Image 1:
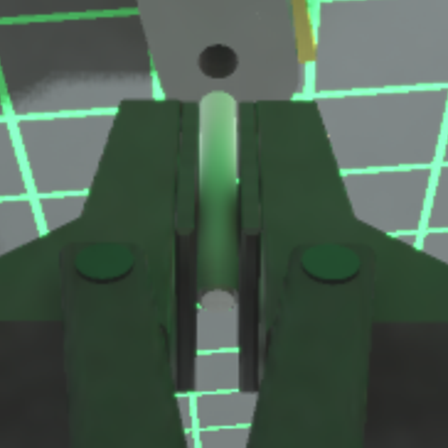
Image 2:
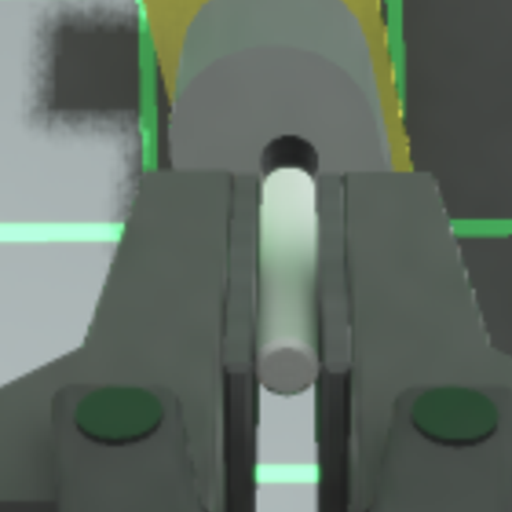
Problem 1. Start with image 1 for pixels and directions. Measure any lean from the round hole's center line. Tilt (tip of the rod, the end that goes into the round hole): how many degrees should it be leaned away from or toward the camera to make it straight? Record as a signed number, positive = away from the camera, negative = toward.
5°
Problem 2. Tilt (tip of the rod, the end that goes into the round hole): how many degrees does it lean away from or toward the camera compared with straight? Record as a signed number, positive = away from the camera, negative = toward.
-5°
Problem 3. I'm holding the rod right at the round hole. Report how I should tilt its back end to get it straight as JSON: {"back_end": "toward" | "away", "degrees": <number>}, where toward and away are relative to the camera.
{"back_end": "toward", "degrees": 5}
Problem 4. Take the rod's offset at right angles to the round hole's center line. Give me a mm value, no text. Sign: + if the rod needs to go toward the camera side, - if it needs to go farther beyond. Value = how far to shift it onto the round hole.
1
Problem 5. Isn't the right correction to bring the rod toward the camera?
Yes
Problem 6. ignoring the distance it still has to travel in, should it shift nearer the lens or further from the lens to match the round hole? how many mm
nearer the lens, 1 mm
